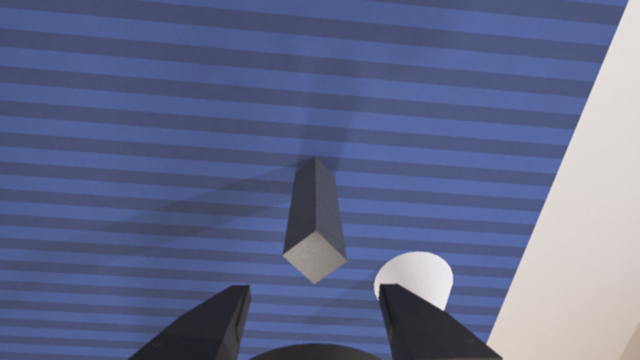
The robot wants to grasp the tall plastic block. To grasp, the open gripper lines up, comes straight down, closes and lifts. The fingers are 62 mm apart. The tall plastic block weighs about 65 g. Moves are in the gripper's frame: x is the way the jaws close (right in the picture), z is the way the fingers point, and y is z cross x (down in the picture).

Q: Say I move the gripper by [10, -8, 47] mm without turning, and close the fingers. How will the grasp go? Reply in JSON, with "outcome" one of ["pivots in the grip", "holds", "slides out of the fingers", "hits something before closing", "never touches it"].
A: {"outcome": "holds"}

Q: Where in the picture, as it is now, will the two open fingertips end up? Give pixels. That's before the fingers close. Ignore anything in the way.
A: [280, 226] and [381, 225]

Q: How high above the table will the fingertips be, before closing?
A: 90 mm
